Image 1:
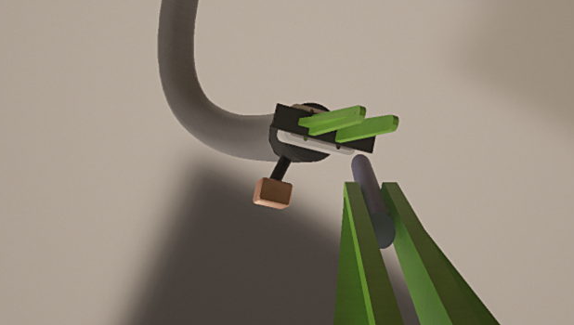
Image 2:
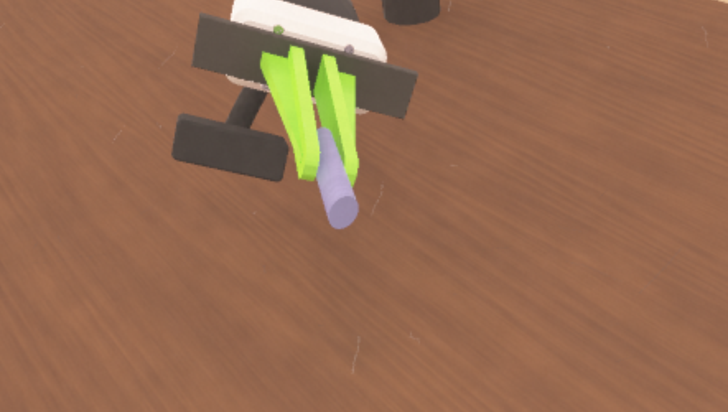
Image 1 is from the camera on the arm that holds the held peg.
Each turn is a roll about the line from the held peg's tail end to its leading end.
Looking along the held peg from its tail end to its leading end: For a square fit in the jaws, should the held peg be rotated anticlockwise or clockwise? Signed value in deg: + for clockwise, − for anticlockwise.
13

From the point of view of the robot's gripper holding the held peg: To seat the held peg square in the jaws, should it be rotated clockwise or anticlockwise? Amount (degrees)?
Clockwise, 13°

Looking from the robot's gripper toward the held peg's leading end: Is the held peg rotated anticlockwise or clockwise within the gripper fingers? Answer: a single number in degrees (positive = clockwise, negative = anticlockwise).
-13
